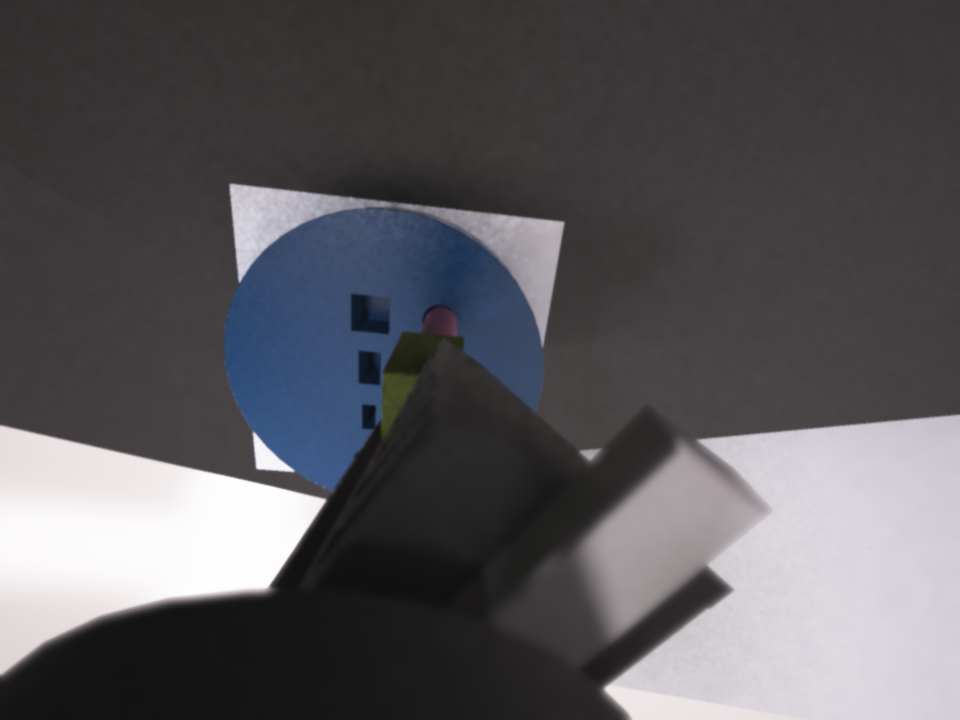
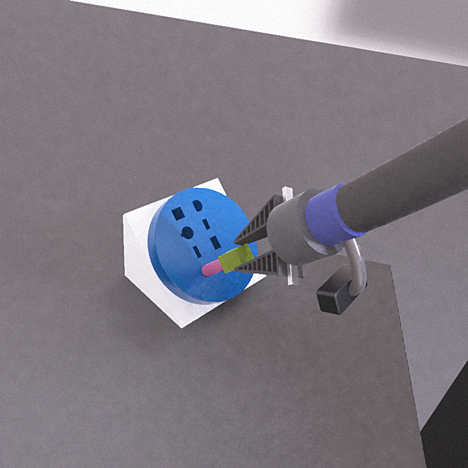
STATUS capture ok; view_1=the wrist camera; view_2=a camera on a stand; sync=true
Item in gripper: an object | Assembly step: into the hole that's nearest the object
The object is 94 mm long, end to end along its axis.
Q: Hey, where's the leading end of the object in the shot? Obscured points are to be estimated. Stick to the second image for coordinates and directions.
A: [206, 270]

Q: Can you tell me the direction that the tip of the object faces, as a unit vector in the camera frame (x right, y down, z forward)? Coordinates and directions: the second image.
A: [-0.55, 0.27, 0.79]

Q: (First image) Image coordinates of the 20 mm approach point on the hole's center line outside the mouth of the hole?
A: [436, 333]

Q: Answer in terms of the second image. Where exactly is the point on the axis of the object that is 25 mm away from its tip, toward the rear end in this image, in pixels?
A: [215, 266]

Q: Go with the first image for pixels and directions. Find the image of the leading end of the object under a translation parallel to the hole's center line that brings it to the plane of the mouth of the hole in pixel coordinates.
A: [441, 322]

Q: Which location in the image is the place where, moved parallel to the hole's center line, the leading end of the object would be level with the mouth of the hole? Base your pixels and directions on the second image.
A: [205, 271]

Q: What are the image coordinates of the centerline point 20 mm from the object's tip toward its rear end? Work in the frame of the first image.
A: [438, 334]

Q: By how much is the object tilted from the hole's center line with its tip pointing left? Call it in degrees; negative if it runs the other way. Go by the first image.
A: 0

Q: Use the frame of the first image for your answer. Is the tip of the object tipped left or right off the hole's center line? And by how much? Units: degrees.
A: 0 deg

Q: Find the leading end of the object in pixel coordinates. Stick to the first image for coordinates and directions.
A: [441, 322]

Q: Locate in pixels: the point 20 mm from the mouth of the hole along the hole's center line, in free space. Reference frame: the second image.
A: [214, 267]

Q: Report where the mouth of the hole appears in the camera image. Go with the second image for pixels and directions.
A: [206, 270]

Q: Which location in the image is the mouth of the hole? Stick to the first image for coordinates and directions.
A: [439, 321]

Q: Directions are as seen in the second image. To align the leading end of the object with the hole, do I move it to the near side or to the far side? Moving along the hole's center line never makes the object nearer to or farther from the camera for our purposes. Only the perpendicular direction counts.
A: Far side

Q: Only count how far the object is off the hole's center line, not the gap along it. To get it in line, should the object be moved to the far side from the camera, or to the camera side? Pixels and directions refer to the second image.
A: To the far side from the camera, 1.1 mm.
